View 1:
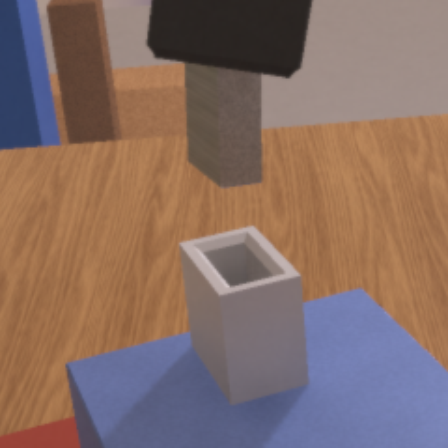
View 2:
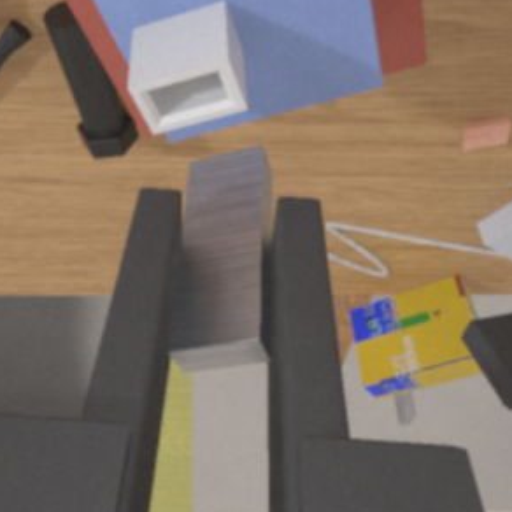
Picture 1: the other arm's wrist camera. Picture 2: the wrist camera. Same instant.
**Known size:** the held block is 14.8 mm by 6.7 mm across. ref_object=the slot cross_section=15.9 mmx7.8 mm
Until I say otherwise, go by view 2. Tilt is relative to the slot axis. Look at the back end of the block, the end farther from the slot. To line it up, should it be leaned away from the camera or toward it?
Away

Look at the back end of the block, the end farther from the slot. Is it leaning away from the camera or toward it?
Toward it

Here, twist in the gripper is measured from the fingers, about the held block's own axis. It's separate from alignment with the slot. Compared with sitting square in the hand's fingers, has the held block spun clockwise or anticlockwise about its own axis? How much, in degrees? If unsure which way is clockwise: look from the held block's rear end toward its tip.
21.7 degrees anticlockwise

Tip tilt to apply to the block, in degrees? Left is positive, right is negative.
+4.6°

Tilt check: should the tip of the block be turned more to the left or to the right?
left

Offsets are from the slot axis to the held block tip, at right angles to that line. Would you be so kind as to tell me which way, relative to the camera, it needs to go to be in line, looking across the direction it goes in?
Toward the camera

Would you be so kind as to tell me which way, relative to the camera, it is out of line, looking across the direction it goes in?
Away from the camera

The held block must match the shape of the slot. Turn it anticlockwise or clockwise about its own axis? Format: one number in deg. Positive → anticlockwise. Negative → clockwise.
-1.8

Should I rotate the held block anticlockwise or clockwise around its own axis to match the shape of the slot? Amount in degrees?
1.8 degrees clockwise
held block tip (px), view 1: (224,172)
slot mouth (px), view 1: (237,258)
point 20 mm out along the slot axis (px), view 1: (226,147)
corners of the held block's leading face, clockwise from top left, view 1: (188,162), (227,157), (262,183), (220,188)
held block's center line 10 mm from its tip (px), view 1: (222,109)
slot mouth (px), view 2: (188,99)
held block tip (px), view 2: (231,165)
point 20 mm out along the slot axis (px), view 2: (188,167)
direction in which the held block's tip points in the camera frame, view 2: [0.06, -0.75, 0.66]
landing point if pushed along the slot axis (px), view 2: (227,100)
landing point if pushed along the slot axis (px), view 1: (235,281)

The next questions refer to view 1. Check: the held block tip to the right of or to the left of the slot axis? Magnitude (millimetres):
0.8 mm left

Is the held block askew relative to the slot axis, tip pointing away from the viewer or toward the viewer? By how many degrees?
4.6 degrees toward

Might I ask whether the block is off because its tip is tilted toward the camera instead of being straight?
Yes
